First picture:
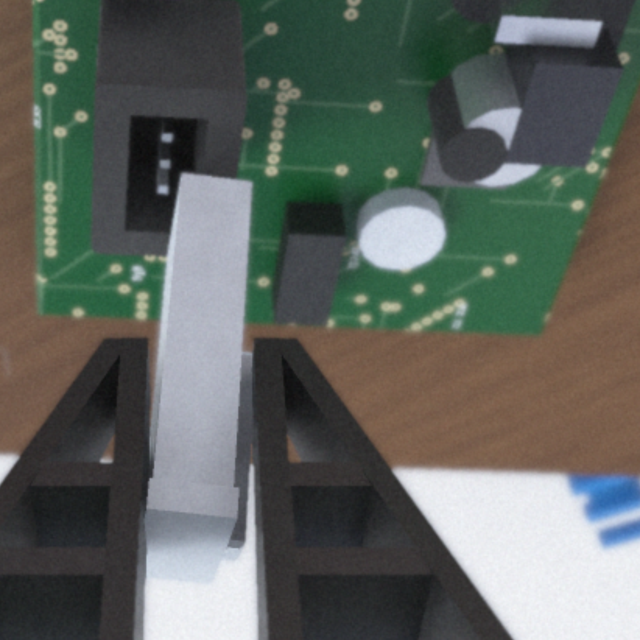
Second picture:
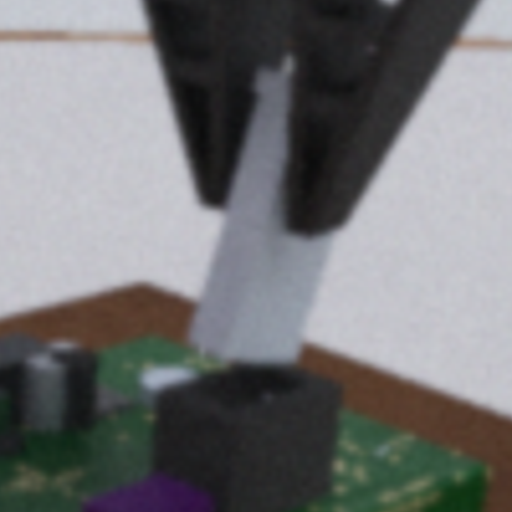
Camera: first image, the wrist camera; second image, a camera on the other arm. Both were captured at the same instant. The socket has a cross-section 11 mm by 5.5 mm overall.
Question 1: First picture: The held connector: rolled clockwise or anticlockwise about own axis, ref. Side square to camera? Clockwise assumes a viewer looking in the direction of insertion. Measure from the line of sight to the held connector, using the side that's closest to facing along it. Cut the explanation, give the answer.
Clockwise
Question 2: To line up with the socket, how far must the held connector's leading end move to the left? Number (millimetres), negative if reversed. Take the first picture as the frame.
3
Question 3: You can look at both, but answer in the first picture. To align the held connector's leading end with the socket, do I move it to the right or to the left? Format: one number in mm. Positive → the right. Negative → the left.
-3
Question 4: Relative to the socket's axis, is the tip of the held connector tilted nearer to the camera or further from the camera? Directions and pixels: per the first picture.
Nearer
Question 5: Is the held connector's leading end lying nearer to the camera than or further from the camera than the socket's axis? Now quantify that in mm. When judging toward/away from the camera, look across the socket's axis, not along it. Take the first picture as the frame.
2 mm further
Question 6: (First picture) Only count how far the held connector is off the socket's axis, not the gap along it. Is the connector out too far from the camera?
Yes
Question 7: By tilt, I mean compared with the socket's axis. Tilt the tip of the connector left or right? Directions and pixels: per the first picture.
Left
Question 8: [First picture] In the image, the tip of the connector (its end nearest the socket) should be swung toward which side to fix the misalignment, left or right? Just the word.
left
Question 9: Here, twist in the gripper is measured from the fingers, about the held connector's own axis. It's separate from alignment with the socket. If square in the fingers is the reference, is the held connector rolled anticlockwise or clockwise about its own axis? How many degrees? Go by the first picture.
7° clockwise
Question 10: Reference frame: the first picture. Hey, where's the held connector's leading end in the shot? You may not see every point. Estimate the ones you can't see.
(208, 217)
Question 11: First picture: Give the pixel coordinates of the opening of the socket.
(164, 177)
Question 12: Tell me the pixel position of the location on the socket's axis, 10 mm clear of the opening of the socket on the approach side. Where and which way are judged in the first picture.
(164, 272)
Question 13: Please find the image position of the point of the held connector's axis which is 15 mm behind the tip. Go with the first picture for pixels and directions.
(193, 396)
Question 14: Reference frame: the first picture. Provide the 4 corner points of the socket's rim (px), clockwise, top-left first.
(130, 114), (208, 119), (196, 234), (124, 231)
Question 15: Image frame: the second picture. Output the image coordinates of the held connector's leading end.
(241, 354)
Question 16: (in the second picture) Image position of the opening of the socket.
(251, 387)
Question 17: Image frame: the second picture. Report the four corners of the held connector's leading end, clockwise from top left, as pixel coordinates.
(186, 343), (257, 346), (294, 364), (223, 362)
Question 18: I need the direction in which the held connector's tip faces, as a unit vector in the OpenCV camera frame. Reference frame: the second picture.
[-0.26, 0.90, 0.35]
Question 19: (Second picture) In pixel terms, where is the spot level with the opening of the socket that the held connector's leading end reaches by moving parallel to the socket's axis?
(239, 372)
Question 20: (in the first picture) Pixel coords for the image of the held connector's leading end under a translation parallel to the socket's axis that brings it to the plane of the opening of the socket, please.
(207, 200)
